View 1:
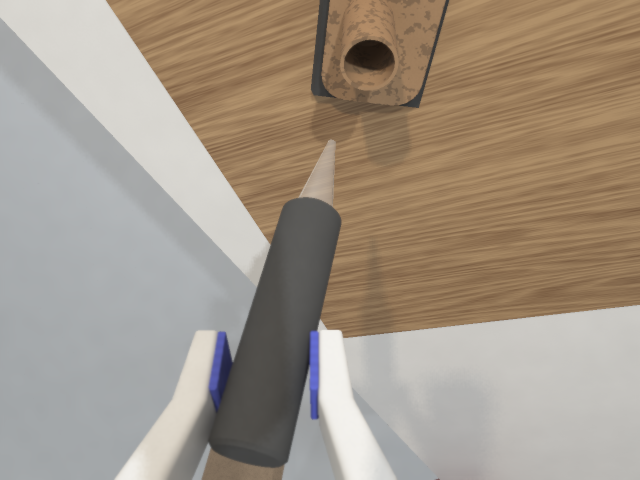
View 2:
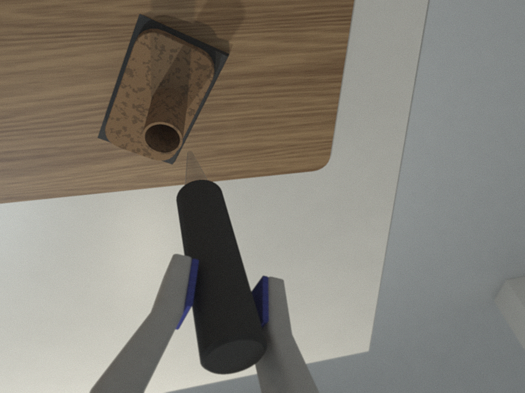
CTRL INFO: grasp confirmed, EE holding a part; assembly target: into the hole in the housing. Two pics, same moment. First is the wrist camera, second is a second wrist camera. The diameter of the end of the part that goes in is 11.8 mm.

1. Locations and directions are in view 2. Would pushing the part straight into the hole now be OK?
Not yet. Tilt the part's tail end 9 degrees left and 6 degrees farther from the camera, pivoting on its tip. Shift the part 13.1 mm left and 12.5 mm farther from the camera. Then push it straight in.
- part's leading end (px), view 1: [331, 142]
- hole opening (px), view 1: [369, 64]
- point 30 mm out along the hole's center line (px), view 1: [370, 114]
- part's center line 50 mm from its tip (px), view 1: [296, 271]
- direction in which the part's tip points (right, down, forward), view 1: [0.20, -0.79, 0.57]
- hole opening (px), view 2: [162, 138]
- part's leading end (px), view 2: [190, 153]
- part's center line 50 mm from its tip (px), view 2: [207, 232]
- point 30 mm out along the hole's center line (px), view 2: [154, 178]
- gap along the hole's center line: 24.4 mm
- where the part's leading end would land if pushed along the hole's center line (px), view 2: [193, 122]
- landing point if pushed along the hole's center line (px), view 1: [334, 101]
